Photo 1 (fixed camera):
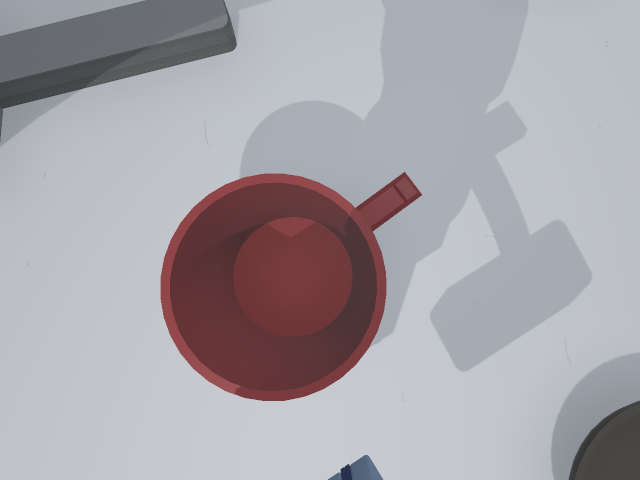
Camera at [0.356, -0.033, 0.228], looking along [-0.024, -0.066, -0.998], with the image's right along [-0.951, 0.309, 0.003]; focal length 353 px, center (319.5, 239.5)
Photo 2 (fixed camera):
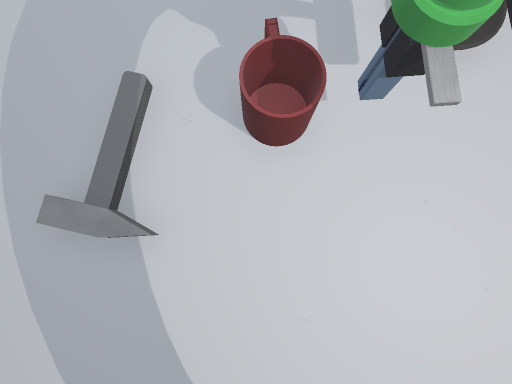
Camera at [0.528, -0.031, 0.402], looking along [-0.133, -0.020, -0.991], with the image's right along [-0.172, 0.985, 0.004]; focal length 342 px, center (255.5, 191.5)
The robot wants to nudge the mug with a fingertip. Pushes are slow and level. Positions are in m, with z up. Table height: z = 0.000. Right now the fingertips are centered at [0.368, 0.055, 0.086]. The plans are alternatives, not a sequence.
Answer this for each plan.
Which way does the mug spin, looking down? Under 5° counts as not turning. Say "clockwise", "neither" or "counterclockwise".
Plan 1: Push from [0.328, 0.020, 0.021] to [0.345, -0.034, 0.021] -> counterclockwise
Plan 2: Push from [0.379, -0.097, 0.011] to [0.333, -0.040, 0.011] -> clockwise
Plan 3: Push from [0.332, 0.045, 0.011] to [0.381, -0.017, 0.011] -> clockwise
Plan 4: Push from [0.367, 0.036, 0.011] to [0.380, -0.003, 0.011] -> clockwise
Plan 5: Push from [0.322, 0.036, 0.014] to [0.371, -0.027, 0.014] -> clockwise
